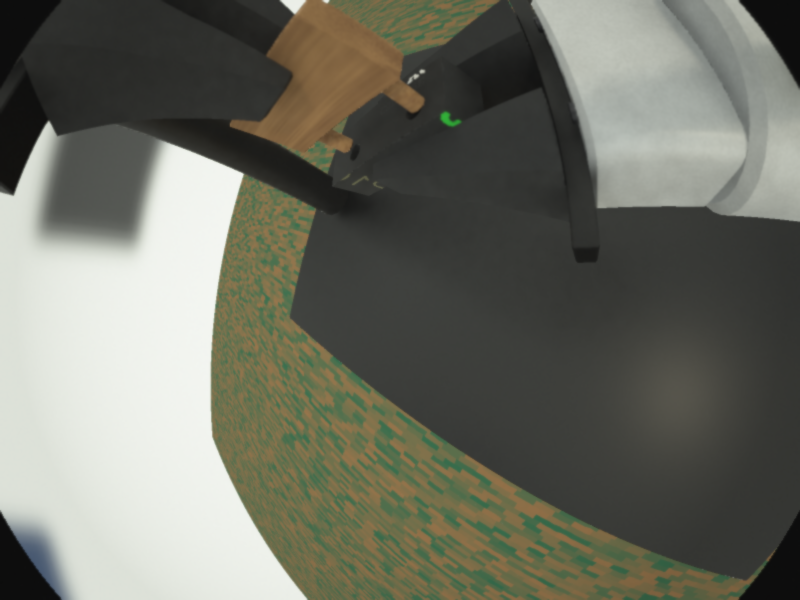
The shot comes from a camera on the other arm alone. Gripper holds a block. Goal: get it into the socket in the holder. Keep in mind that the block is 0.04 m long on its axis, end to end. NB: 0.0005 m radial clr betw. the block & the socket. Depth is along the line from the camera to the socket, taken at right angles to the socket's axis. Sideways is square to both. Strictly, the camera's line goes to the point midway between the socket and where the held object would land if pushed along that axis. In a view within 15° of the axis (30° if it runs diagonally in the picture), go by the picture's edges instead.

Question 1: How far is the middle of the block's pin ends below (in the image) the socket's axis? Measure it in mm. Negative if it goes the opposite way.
-1.5
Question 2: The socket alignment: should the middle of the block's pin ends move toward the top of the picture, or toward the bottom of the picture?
Down
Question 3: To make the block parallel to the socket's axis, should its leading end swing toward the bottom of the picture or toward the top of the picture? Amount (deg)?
8° up
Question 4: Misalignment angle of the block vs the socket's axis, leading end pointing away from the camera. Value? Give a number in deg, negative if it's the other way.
1
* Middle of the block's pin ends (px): [379, 127]
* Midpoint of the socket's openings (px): [380, 132]
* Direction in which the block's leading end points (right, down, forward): [0.70, 0.11, 0.70]
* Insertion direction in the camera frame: [0.78, 0.03, 0.63]
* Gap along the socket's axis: 2.1 mm
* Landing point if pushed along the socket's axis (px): [384, 129]
